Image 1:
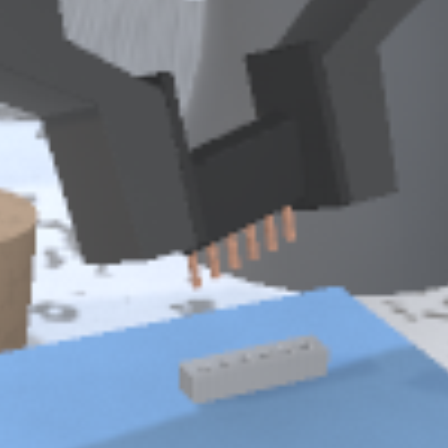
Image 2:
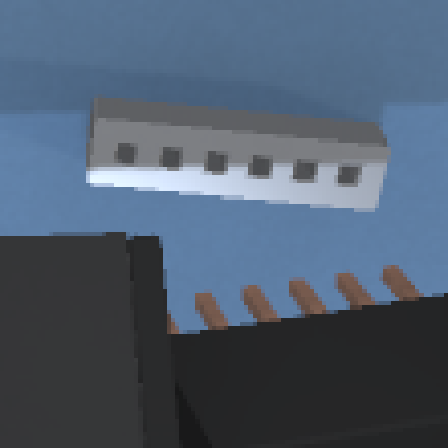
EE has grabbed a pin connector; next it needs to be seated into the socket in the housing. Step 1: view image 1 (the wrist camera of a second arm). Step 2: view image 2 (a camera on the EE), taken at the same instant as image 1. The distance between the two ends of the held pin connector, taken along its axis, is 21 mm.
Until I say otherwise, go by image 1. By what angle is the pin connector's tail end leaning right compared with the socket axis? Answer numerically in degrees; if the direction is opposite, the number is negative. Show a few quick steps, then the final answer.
Leading end at (244, 262)
20 mm back along its center line: (226, 144)
If it were straight, that would be at (251, 136)
The difference has a component of 24.4 px left
At about 7.0 px/mm, that's 24.4 / 7.0 = 3.5 mm
Its tail end leans asin(3.5 / 20) = 10° that way, so its leading end points right
Final answer: -10
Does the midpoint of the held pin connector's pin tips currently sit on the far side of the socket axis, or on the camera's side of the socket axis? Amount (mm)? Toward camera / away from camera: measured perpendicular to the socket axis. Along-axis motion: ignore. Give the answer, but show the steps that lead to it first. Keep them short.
Image 1: leading end at (244, 262), socket at (255, 356)
Image 2: leading end at (273, 288), socket at (238, 165)
Let g be the gap along the axis, d the offset away from image 1's camera, and s the offset to the right in image 1
s ≈ -2.4 mm
In image 1 it looks 13.5 mm out along the axis: 0.88 g + 0.47 d = 13.5
In image 2 it looks 0.1 mm across the axis (right is positive): -0.82 d - 0.57 s = 0.1
Solving: g = 14.5 mm, d = 1.5 mm
Final answer: 1.5 mm to the far side
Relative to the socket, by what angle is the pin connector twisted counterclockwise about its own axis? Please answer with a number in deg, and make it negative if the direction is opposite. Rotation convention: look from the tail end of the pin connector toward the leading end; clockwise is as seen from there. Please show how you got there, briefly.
Across its leading end, its midline runs from (194, 288) to (293, 237)
Matched to the socket, that would run from (189, 285) to (298, 241)
So it's rolled about 8° counterclockwise
Final answer: 8
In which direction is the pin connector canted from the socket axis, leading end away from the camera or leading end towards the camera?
Away
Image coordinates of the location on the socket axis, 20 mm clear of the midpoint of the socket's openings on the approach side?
(262, 234)
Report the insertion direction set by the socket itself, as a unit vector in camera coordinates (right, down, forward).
[-0.04, 0.93, 0.37]
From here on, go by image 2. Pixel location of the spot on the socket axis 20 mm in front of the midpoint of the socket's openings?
(273, 294)
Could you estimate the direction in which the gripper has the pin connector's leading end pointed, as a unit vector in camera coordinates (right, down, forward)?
[-0.23, -0.57, 0.79]
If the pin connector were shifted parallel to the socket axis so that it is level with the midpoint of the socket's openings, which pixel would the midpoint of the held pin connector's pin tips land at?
(247, 197)
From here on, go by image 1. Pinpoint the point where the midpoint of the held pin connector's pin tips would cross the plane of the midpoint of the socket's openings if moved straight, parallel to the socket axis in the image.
(239, 349)
